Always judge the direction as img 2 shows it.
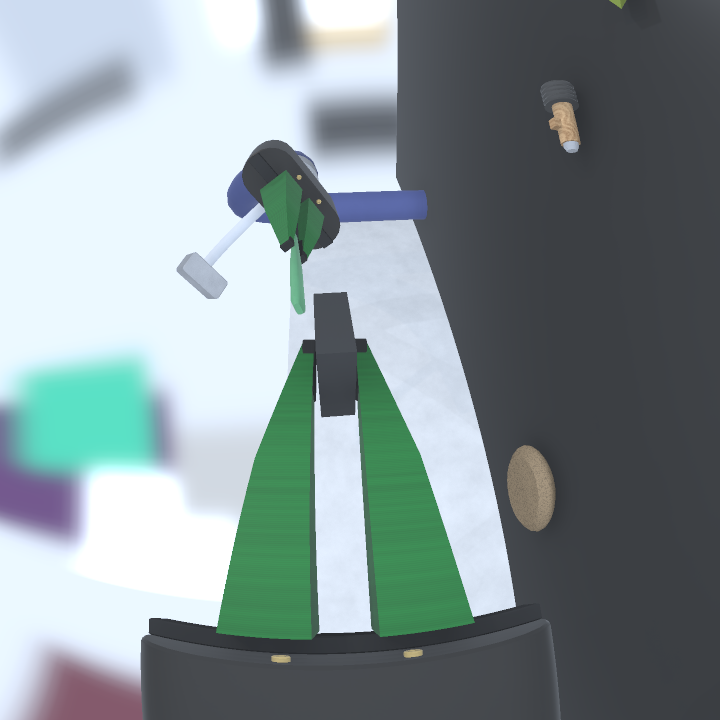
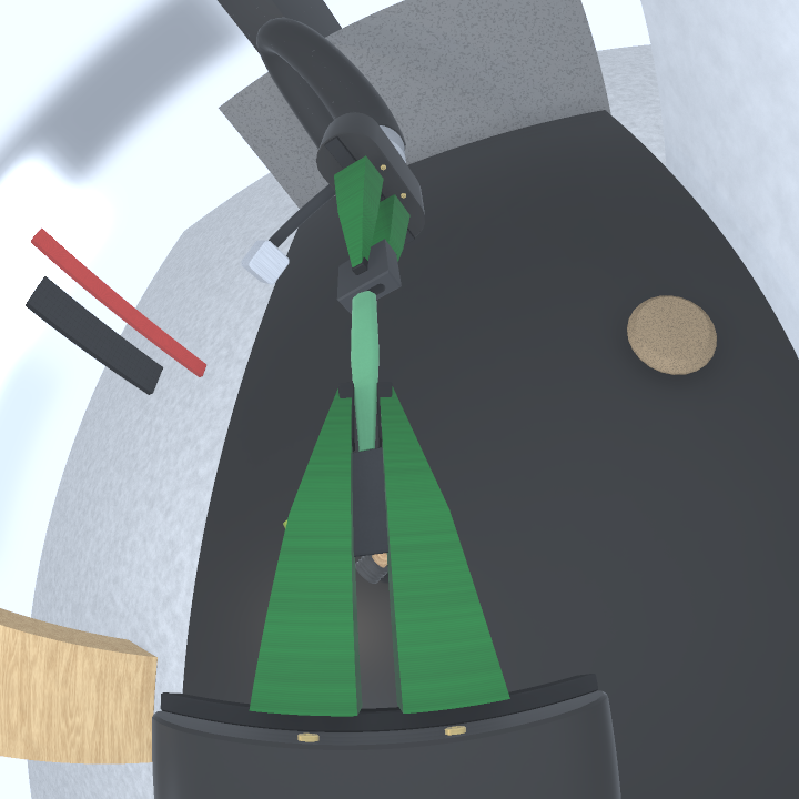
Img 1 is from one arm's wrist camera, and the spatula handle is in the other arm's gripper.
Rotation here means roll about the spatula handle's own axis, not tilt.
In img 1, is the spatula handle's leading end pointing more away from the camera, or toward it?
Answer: Toward
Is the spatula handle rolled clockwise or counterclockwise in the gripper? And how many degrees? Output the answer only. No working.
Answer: Counterclockwise, 17°
